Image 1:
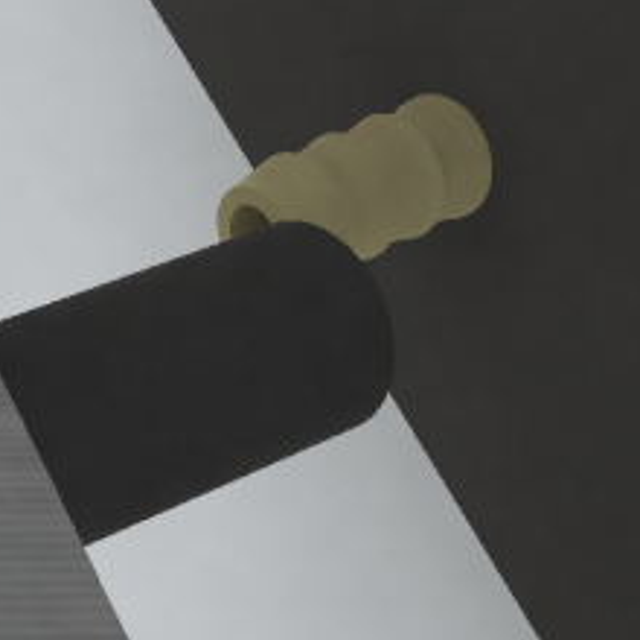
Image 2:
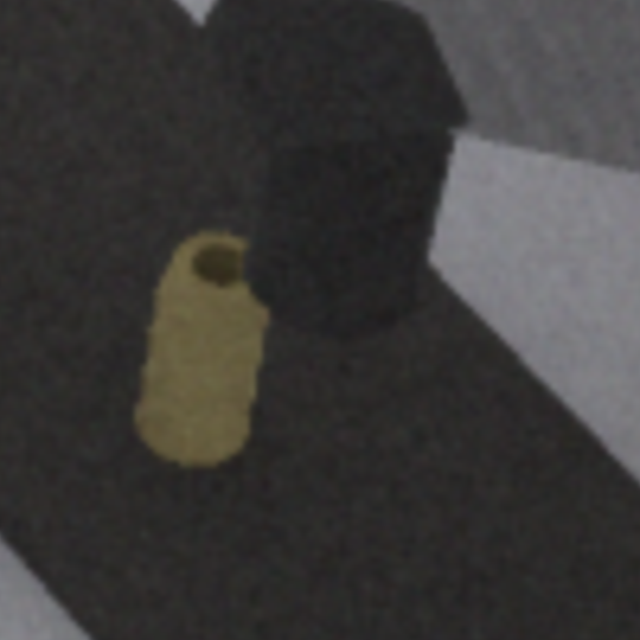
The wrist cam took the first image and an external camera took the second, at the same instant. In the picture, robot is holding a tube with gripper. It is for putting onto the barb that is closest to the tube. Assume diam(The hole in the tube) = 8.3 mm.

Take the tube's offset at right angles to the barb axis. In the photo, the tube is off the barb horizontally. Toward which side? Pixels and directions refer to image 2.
The right side
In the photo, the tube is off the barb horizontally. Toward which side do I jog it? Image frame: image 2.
The left side
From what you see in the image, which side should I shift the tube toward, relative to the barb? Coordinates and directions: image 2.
The left
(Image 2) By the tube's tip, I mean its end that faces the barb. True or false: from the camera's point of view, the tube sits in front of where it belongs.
True
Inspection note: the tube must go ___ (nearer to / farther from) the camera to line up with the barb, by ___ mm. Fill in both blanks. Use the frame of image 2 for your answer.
Farther from, 2.2 mm
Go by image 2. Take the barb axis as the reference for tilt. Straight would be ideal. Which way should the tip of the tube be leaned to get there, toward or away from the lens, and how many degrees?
Away from the lens, 4°
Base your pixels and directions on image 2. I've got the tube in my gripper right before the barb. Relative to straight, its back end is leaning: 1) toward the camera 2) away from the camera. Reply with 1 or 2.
2
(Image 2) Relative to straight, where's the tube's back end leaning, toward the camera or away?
It's leaning away from the camera.
